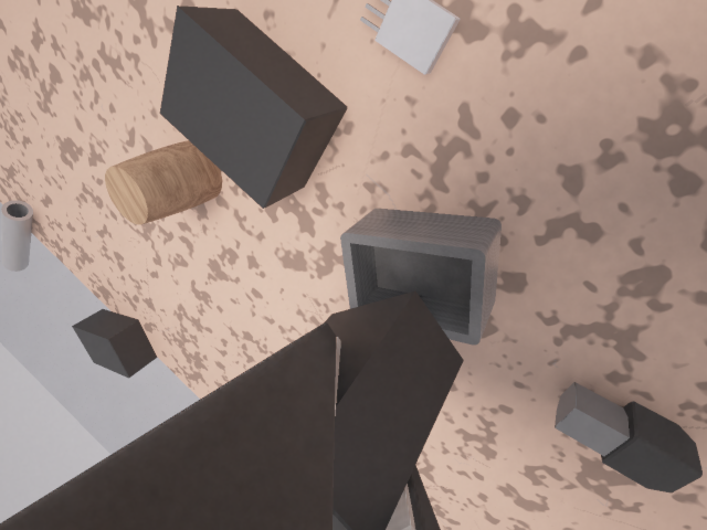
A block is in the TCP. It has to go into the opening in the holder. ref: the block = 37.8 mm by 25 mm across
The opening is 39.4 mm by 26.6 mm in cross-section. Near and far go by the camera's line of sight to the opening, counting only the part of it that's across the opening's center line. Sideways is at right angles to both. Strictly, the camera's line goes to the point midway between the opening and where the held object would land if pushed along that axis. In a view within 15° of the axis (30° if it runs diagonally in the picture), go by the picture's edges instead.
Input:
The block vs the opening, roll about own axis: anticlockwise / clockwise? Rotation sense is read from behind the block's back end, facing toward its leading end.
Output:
anticlockwise

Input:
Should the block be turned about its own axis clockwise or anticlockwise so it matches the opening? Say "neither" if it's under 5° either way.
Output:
clockwise

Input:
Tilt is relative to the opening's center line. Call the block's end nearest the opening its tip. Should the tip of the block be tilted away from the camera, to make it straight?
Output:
Yes

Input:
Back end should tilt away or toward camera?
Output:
toward

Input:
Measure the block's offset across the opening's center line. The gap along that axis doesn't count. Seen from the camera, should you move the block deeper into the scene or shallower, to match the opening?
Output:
Shallower

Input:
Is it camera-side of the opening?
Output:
No.

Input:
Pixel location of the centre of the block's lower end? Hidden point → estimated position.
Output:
(392, 333)

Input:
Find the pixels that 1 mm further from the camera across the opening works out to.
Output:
2.4

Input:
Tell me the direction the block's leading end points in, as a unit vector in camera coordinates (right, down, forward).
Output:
[0.52, -0.56, 0.65]

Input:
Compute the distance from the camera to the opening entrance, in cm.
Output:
12.3 cm

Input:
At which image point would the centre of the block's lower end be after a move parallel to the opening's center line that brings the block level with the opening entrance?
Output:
(406, 312)

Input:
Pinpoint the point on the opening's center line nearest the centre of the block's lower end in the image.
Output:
(392, 308)
